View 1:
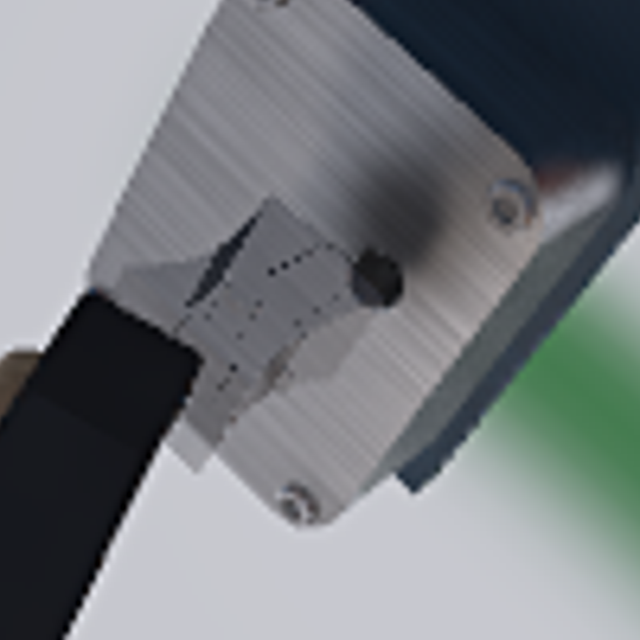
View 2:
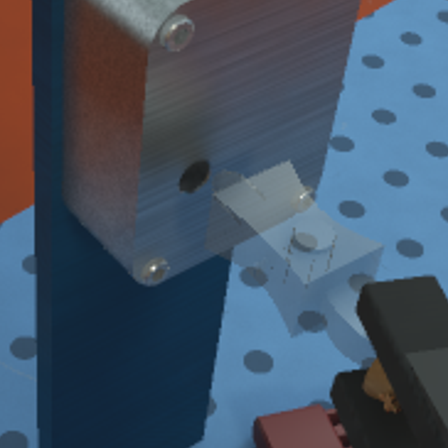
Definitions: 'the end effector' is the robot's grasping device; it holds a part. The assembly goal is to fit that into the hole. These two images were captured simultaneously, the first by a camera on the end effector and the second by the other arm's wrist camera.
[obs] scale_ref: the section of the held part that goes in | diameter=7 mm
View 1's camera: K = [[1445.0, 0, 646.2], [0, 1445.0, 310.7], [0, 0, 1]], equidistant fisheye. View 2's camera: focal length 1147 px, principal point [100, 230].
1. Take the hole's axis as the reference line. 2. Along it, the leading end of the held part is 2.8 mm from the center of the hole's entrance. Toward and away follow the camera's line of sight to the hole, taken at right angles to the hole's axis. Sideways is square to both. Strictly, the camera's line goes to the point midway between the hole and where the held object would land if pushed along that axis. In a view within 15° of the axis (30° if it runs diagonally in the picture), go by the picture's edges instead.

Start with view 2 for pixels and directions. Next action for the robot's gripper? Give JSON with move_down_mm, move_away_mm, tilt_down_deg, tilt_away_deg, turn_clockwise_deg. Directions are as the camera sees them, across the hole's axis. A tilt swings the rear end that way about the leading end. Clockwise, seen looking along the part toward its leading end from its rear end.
{"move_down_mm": 3.1, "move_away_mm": -2.6, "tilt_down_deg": -2, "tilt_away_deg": 0, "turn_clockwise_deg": 0}
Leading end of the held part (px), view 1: [341, 263]
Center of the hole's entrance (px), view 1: [375, 279]
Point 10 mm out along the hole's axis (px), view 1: [330, 305]
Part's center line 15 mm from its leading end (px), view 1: [272, 304]
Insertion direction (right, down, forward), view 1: [0.39, -0.34, 0.85]
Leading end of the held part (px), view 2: [219, 178]
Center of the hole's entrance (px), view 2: [195, 177]
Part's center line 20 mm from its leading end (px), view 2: [283, 239]
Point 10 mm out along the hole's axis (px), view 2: [226, 205]
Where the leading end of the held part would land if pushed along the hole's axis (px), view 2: [211, 170]
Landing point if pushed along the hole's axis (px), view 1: [353, 257]
